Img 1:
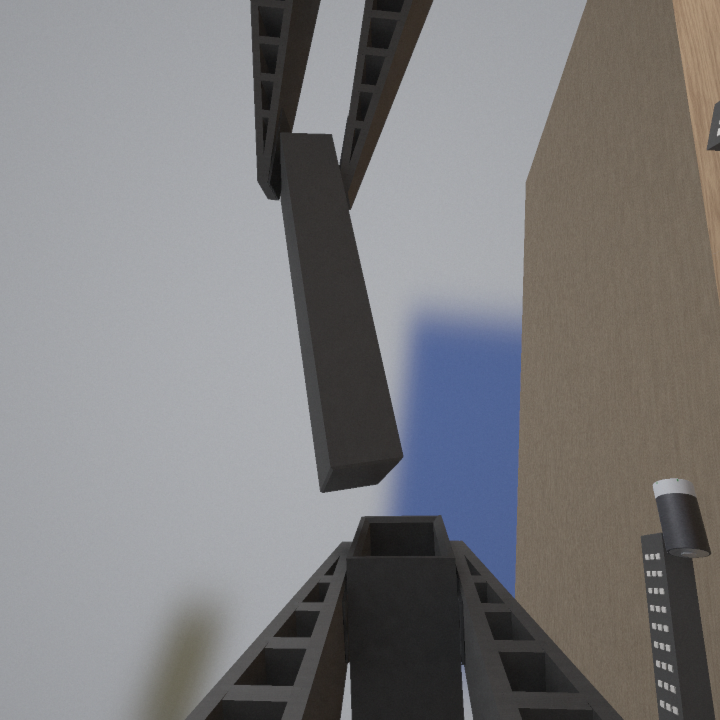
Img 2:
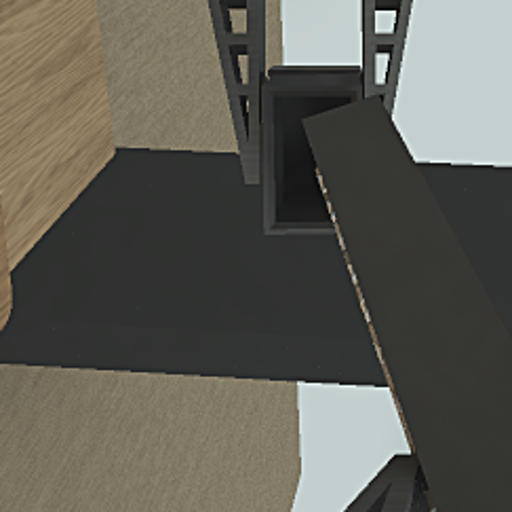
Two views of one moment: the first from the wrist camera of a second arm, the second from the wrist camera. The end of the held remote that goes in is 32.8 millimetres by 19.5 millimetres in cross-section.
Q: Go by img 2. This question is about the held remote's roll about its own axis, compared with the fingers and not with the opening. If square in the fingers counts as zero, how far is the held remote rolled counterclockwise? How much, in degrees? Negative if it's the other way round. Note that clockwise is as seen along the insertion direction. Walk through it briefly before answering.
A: Across its tip, its midline runs from (322, 173) to (391, 149)
Square in the fingers, that would run from (321, 168) to (392, 154)
So it's rolled about 9° counterclockwise
Answer: 9
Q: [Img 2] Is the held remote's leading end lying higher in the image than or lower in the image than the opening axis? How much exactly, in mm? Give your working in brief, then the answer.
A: Tip at (357, 161), opening at (312, 160)
Gap along the axis ≈ 16.2 mm
Pushed straight in, it lands at (355, 152)
Its miss has a component of 7.7 px up in the image
Scale that way ≈ 3.72 px/mm
Offset = 7.7 / 3.72 = 2.1 mm
Answer: 2.1 mm higher
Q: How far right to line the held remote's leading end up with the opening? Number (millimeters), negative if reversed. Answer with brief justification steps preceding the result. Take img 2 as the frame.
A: Tip at (357, 161), opening at (312, 160)
Gap along the axis ≈ 16.2 mm
Pushed straight in, it lands at (355, 152)
Its miss has a component of 43.1 px right
Scale that way ≈ 3.76 px/mm
Offset = 43.1 / 3.76 = 11.5 mm
Answer: -11.5
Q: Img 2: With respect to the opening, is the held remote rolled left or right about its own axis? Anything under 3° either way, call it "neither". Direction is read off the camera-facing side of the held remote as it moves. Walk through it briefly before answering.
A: Across its tip, its midline runs from (322, 173) to (391, 149)
Matched to the opening, that would run from (321, 164) to (392, 159)
So it's rolled about 17° left
Answer: Left
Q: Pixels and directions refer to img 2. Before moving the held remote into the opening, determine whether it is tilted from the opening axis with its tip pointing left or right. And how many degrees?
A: 10° left
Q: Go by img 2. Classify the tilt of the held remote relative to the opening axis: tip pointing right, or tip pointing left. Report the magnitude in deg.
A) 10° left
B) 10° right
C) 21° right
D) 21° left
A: A
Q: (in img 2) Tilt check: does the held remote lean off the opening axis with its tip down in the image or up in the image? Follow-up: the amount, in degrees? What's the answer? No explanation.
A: 19° up
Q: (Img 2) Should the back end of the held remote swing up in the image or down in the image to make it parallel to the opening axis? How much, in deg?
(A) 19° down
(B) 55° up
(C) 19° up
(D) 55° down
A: C
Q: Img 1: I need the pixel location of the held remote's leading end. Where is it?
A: (358, 478)
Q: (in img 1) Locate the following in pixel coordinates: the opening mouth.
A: (400, 533)
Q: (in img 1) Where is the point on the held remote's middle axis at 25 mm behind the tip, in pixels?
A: (344, 398)
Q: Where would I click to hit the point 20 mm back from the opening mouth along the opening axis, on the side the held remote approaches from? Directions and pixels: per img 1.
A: (397, 462)
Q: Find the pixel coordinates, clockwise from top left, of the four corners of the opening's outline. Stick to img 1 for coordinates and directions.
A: (369, 518), (432, 517), (441, 553), (359, 554)
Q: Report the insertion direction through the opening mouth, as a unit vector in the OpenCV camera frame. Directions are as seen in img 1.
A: [0.04, 0.99, -0.10]
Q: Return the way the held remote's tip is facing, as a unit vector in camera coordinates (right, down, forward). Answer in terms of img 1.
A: [0.18, 0.89, -0.42]
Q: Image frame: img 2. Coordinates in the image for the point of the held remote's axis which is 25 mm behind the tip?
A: (379, 212)
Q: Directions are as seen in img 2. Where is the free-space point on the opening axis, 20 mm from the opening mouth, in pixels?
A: (310, 173)
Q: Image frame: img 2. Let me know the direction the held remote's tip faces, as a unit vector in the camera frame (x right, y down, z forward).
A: [-0.27, -0.43, 0.86]
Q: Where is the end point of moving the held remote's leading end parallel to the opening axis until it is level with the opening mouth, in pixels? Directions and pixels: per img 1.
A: (360, 536)
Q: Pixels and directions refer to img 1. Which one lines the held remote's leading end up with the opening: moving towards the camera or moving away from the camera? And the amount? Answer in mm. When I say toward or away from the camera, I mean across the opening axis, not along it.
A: 1.4 mm away
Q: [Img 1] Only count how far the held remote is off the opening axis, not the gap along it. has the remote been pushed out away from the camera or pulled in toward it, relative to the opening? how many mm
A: pulled in toward the camera, 1.4 mm
